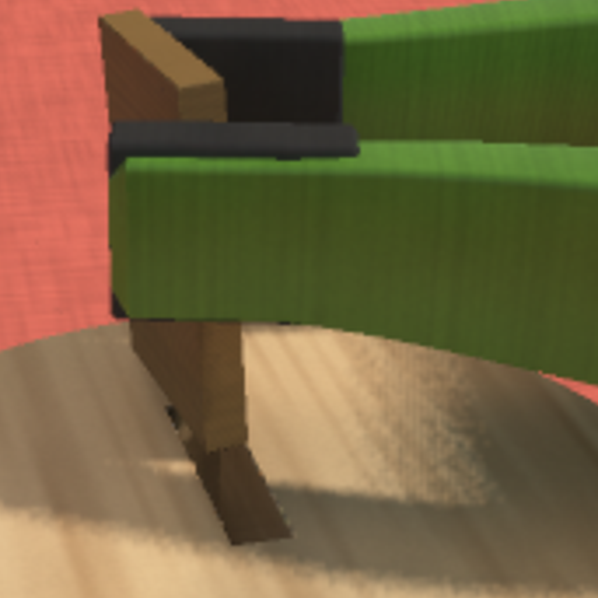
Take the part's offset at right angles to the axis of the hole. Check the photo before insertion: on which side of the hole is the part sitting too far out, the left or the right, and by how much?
The left, 4.6 mm
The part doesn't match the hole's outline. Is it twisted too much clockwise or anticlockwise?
anticlockwise
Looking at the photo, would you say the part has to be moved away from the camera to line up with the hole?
No
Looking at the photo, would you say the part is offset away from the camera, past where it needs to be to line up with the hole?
Yes
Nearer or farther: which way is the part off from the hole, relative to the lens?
Farther
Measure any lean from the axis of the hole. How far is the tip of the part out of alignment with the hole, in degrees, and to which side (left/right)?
4 degrees, right
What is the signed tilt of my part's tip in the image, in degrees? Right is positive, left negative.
4°
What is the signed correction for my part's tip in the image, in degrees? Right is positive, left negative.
-4°
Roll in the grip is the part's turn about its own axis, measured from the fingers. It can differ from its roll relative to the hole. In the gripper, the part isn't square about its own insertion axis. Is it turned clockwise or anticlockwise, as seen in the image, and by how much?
anticlockwise, 22°
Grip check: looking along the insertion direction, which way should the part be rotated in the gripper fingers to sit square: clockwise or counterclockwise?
Clockwise
